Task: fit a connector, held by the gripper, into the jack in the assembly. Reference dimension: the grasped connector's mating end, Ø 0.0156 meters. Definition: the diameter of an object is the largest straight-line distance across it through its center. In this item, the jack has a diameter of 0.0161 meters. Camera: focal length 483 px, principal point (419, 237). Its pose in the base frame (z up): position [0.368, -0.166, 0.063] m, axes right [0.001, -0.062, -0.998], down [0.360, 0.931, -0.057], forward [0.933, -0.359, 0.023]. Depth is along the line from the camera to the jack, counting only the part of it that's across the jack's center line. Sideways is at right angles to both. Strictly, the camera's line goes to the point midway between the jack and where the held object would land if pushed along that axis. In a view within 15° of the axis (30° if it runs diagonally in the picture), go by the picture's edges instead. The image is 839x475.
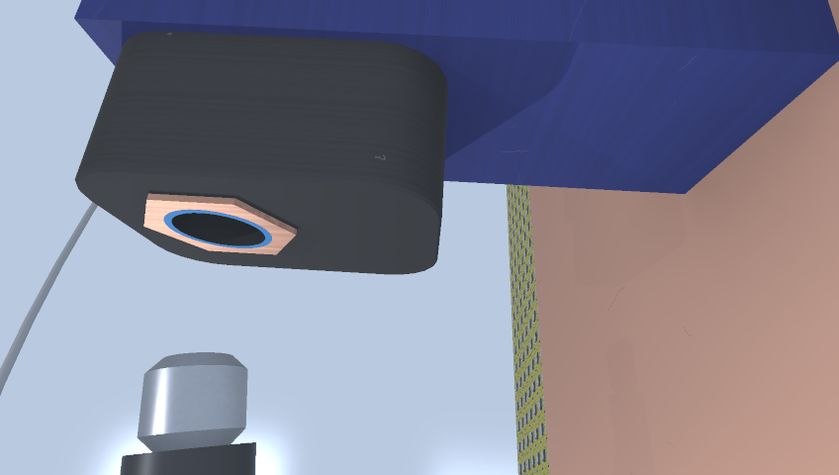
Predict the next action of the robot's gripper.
Swing the connector's rear end 8.0 degrees left and 4.6 degrees farther from the camera, pivoting on its tip. Move the connector 1 mm left. Then guide it straight in.
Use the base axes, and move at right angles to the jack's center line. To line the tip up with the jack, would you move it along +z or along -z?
+z
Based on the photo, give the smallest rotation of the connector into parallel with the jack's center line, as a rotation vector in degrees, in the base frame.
[9, 0, -1]
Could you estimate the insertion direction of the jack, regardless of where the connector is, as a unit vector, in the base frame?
[0.00, -1.00, 0.00]
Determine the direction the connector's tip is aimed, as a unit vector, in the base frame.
[0.01, -0.99, 0.16]
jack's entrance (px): (219, 230)
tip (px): (198, 358)
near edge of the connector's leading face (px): (200, 352)
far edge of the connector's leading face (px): (197, 363)
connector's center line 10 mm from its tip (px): (194, 421)
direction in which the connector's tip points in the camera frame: [-0.10, -0.92, 0.37]
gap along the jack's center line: 23 mm
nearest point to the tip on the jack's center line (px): (191, 357)
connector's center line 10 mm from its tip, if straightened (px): (184, 422)
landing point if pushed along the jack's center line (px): (226, 232)
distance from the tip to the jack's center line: 1 mm
